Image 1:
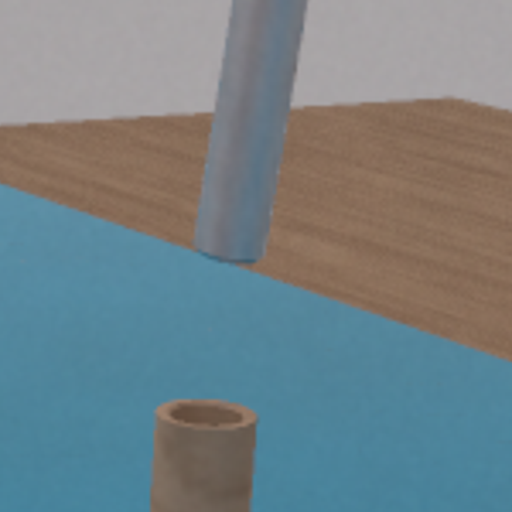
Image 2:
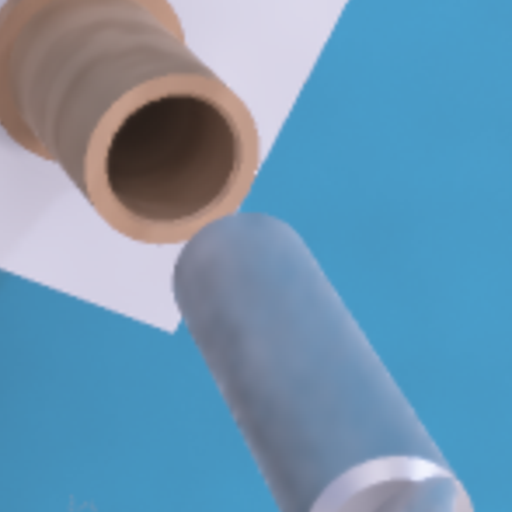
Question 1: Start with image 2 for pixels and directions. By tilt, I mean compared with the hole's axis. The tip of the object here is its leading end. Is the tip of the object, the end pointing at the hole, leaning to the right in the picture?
Yes
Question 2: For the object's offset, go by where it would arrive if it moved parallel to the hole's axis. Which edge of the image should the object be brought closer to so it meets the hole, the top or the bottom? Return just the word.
top
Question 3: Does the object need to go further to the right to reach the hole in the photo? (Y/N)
Y
